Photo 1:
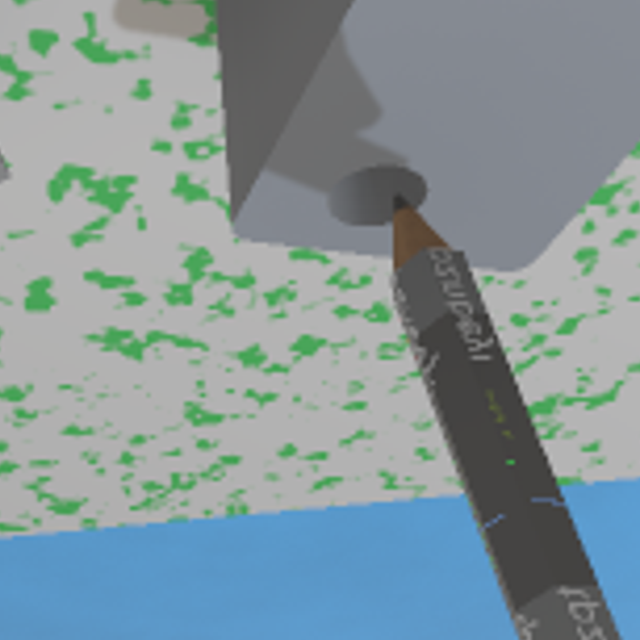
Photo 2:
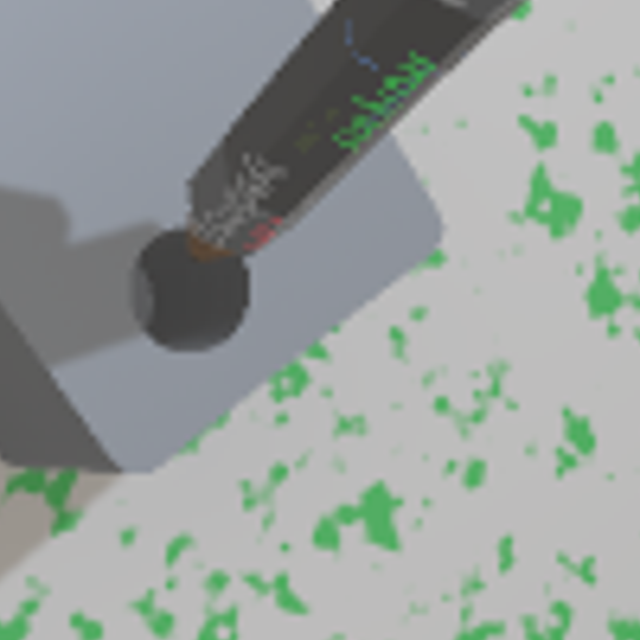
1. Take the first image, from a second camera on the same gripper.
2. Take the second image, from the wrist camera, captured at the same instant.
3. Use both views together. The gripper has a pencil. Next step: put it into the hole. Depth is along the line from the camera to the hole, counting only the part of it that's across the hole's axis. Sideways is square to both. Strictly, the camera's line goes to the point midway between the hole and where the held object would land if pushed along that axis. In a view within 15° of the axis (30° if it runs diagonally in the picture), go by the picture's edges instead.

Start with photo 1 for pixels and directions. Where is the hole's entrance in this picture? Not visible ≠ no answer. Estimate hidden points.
(377, 197)
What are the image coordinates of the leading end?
(396, 197)
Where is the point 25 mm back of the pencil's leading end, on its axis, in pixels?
(452, 339)
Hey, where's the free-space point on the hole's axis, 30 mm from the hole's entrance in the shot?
(398, 409)
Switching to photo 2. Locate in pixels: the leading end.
(193, 258)
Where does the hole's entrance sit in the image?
(190, 289)
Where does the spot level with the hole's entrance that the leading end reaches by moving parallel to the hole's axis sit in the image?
(186, 259)
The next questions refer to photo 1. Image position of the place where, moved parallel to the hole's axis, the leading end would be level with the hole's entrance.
(395, 185)
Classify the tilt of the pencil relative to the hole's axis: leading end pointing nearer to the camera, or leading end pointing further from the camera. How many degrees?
13° further
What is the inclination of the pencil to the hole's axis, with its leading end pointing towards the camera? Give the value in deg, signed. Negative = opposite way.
-13
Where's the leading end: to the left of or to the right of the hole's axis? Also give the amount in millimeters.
2.5 mm right
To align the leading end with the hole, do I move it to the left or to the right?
Left
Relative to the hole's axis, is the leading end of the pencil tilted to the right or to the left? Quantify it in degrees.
11° left
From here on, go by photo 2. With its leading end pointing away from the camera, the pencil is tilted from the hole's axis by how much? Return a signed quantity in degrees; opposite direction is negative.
+4
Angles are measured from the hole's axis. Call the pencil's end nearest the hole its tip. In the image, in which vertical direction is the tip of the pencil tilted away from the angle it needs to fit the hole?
Down
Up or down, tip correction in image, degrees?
Up 16°
